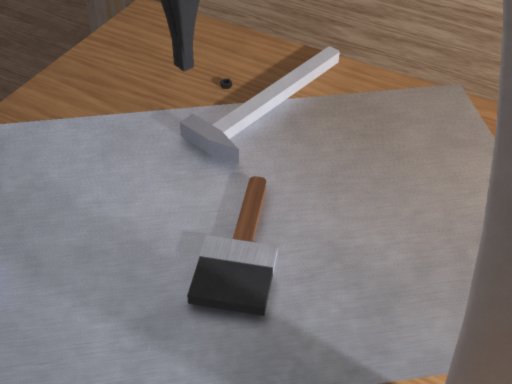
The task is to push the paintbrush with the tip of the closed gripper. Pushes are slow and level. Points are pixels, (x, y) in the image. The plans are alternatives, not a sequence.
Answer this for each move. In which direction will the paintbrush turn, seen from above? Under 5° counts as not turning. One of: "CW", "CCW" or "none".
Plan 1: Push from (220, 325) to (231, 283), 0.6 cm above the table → none
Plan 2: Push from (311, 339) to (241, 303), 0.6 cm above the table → CW
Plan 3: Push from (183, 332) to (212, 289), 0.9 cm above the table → none
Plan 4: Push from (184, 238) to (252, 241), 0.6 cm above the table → CW
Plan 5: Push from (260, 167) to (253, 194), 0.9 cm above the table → none
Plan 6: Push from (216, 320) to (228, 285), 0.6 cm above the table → none
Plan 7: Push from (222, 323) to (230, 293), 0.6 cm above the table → none
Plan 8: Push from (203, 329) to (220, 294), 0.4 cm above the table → none
